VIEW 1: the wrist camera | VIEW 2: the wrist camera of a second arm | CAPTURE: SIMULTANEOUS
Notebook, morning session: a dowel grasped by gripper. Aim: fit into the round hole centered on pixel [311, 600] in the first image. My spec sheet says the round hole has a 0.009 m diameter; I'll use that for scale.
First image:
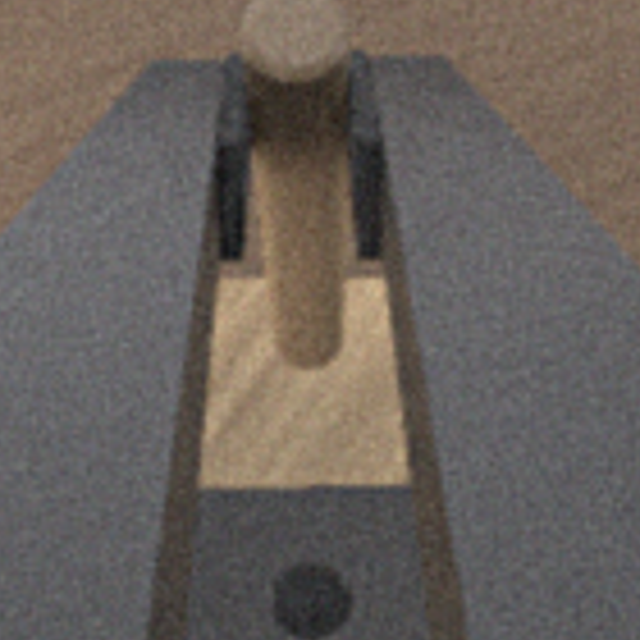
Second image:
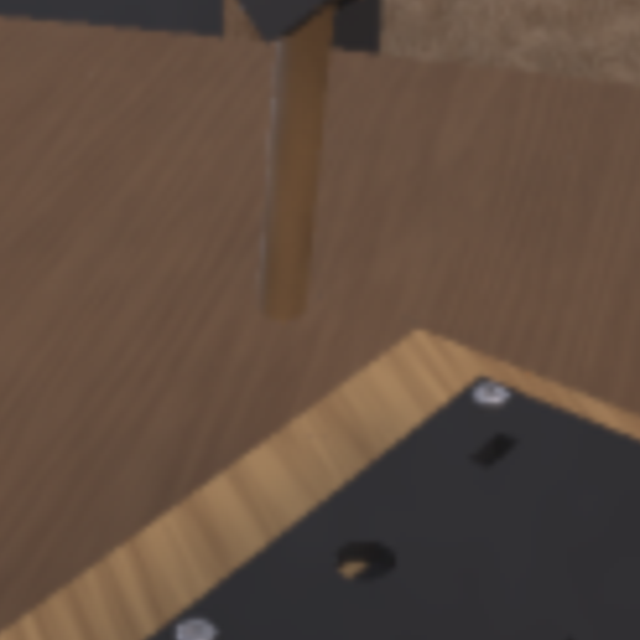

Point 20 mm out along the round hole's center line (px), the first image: (310, 545)
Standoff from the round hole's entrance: 37.3 mm
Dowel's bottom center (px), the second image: (280, 309)
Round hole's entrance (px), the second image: (365, 560)
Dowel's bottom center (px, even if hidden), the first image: (308, 337)
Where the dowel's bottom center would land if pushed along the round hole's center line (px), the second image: (282, 521)
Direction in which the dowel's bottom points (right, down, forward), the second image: [-0.06, 0.81, 0.59]
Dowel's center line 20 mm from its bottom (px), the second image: (291, 186)
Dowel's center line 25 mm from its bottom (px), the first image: (304, 242)

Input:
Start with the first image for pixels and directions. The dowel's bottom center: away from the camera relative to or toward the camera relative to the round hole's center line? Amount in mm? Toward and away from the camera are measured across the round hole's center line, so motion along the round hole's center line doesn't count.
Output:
15.1 mm away
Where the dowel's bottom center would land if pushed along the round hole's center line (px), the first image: (309, 472)

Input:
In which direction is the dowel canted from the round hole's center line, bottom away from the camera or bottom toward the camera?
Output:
Away

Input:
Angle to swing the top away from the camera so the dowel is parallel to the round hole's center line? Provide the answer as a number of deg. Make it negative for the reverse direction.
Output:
6.1

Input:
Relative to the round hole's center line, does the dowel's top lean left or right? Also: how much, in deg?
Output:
0.6° left
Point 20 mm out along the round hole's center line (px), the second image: (368, 449)
